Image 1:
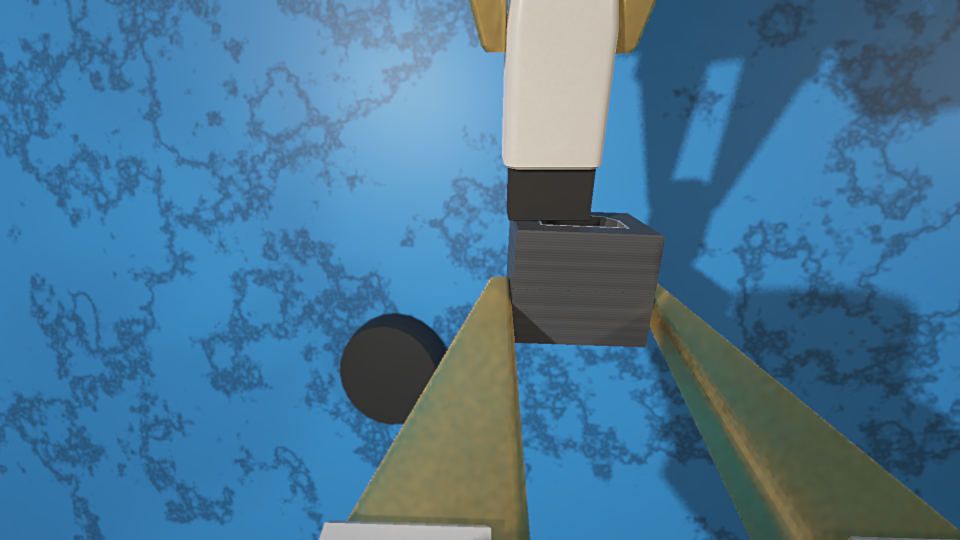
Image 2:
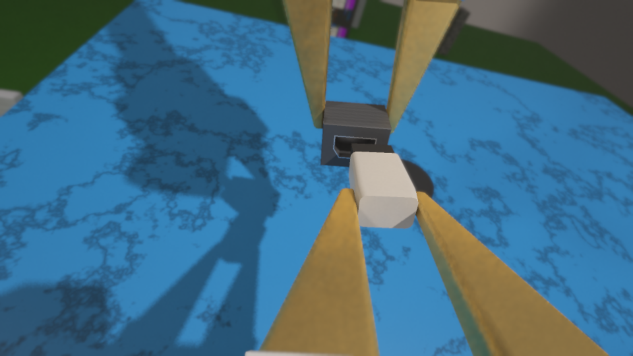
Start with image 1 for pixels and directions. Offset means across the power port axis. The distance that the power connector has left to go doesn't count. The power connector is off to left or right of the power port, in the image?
Left

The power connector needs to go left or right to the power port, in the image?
Right

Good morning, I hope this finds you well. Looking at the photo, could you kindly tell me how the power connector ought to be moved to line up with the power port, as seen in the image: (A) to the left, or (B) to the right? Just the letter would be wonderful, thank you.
B

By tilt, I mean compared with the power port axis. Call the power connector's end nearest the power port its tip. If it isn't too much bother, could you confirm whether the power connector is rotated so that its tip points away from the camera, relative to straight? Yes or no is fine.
Yes

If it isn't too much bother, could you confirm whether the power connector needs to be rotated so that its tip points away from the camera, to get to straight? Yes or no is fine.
No

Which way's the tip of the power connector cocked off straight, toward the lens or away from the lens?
Away
